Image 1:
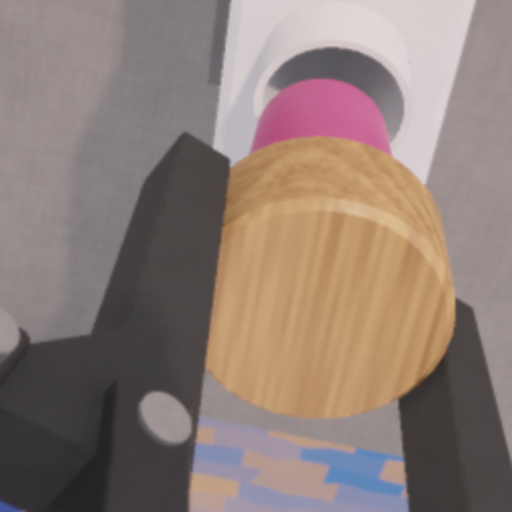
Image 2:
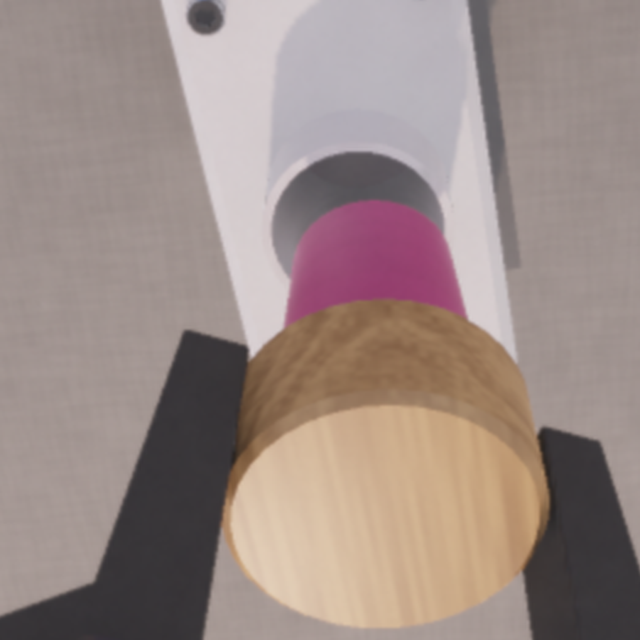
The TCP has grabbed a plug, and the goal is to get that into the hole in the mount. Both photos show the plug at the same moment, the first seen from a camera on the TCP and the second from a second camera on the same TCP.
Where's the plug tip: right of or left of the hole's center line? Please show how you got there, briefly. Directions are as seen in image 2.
Leading end at [373, 269], hole at [358, 232]
Gap along the axis ≈ 9.7 mm
Pushed straight in, it lands at [371, 236]
Its miss has a component of 13.3 px right
Scale that way ≈ 7.88 px/mm
Offset = 13.3 / 7.88 = 1.7 mm
So: Right
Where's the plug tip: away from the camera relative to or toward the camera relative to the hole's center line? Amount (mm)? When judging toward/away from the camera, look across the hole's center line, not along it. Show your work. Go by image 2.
Image 2: leading end at [373, 269], hole at [358, 232]
Image 1: leading end at [321, 139], hole at [332, 109]
Let g be the gap along the axis, d the offset away from image 2's camera, and s the offset to the right in image 2
s ≈ 1.7 mm
In image 2 it looks 4.5 mm out along the axis: 0.41 g + 0.91 d - 0.01 s = 4.5
In image 1 it looks 4.5 mm out along the axis: 0.55 g - 0.81 d - 0.22 s = 4.5
Solving: g = 9.7 mm, d = 0.6 mm
So: Away, 0.6 mm
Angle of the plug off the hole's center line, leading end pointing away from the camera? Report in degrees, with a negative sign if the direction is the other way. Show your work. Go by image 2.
If it were straight, the plug would be seen about 26° from end-on
It's seen about 33° from end-on
Its back end leans 33 - 26 = 7° away from the camera, so its leading end points toward the camera
So: -7
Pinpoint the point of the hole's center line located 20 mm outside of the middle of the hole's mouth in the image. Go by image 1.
[328, 187]
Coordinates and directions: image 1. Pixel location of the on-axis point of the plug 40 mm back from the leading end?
[318, 303]
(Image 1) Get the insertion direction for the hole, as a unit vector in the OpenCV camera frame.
[0.04, -0.58, 0.81]
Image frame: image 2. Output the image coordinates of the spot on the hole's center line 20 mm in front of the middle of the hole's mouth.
[359, 306]
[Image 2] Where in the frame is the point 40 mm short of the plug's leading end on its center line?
[384, 501]
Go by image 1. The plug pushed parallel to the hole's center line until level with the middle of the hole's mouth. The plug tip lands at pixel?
[323, 103]
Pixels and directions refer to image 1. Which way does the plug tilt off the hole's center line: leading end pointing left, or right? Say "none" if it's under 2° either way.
none
